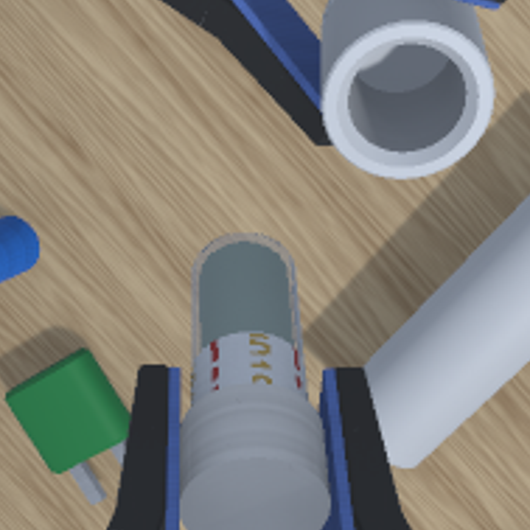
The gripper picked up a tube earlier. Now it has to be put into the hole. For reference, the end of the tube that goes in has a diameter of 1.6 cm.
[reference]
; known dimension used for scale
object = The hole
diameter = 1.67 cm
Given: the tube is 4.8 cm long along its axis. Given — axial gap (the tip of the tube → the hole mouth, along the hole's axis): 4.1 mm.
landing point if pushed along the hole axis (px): (244, 255)
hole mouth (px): (407, 104)
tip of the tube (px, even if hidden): (243, 270)
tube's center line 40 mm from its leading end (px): (252, 462)
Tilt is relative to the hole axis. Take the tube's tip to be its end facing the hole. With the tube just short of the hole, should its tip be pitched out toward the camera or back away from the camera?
Back away from the camera
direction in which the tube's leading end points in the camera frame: [-0.01, -0.71, 0.71]
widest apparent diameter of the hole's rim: 121 px
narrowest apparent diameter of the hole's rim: 107 px
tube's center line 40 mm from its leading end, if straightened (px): (228, 445)
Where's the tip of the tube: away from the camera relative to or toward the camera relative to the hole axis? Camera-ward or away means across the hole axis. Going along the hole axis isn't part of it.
away
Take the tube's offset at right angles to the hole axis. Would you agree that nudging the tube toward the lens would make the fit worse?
No
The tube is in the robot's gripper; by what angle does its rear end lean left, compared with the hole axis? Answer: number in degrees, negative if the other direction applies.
-4
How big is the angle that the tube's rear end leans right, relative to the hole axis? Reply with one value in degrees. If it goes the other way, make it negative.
4
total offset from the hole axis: 3.46 cm
